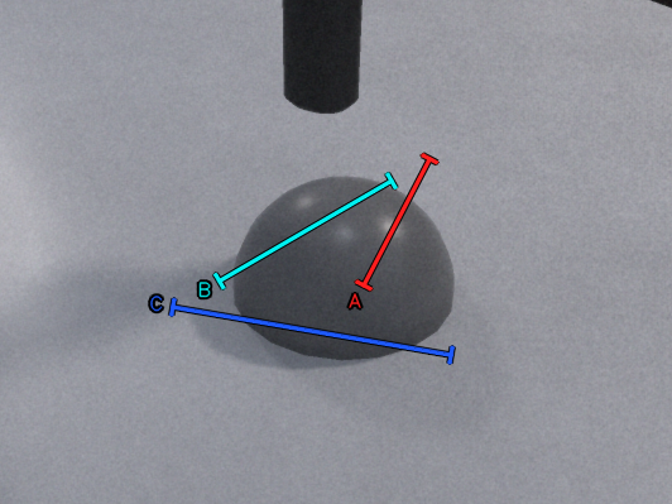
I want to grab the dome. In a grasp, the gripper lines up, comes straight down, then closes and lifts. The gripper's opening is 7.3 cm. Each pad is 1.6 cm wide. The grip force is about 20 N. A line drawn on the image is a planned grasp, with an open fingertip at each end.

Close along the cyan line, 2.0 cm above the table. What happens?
It slips out of the fingers as they lift.
